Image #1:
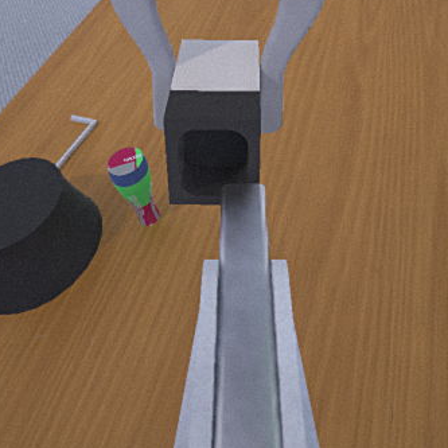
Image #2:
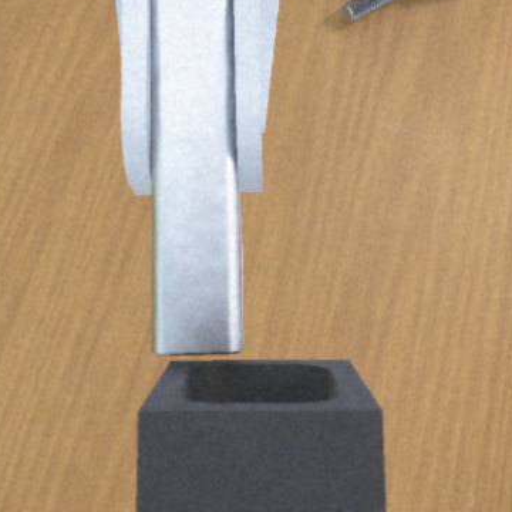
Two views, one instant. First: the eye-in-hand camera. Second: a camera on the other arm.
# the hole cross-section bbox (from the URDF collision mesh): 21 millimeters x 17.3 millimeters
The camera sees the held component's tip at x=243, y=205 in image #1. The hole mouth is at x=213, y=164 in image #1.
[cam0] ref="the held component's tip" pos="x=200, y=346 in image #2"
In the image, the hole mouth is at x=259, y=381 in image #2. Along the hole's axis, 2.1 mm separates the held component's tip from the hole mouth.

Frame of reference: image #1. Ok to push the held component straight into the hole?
Not yet. Move the held component 8 mm left and 11 mm toward the camera. Then slide it straight in.
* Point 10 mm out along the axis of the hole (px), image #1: x=210, y=192
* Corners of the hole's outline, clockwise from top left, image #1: x=176, y=129, x=248, y=130, x=247, y=196, x=180, y=195
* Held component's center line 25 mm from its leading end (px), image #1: x=244, y=292
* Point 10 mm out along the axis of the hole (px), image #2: x=259, y=290
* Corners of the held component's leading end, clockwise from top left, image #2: x=165, y=339, x=244, y=336, x=242, y=354, x=149, y=357
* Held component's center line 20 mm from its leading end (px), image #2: x=198, y=190
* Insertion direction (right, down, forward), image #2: [0.01, 0.98, -0.18]
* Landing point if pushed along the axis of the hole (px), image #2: x=200, y=363
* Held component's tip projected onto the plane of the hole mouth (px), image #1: x=243, y=199
